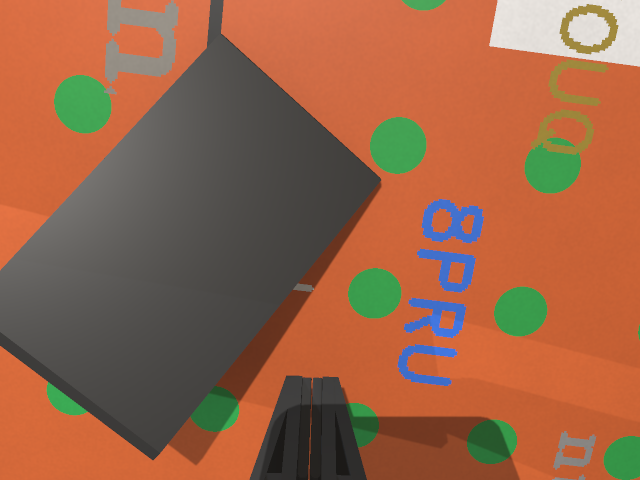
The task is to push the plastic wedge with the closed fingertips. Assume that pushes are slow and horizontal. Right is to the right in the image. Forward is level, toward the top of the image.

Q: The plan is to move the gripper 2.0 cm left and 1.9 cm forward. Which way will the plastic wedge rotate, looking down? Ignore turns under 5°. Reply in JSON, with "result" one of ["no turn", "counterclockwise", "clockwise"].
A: {"result": "no turn"}

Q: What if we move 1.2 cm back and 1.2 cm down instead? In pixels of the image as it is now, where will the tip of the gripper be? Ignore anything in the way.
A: [312, 420]
